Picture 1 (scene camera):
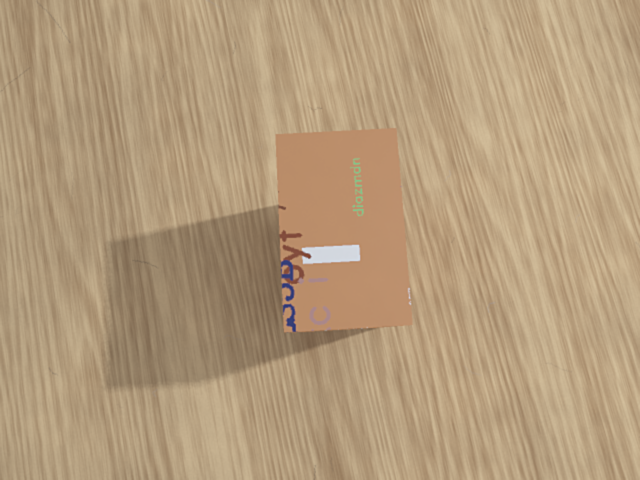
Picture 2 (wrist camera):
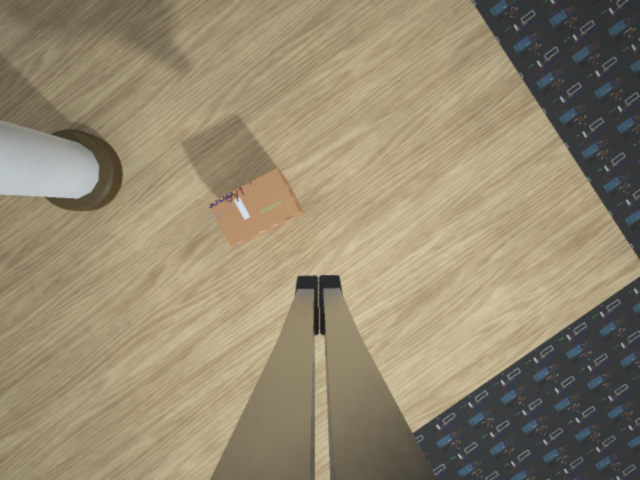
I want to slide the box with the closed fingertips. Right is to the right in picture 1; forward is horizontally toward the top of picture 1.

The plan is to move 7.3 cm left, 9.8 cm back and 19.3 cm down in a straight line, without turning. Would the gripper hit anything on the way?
Yes.
